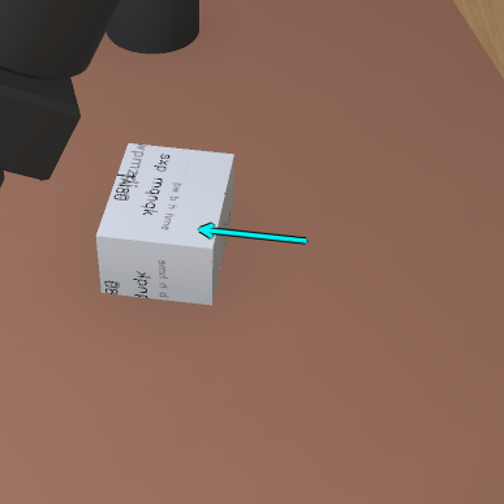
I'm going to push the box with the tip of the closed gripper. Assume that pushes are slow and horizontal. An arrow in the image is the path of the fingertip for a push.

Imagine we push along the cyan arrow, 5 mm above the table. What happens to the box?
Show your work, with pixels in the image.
The push goes from (305, 240) to (201, 229).
In the image, it goes mostly left.
The center of mass is at (169, 222). Projected to the push's height, it's at (169, 242).
The push's line passes above the center of mass.
Pushing left, above the center of mass, turns it counterclockwise.
Answer: It slides, and turns counterclockwise by about 15° (seen from above).
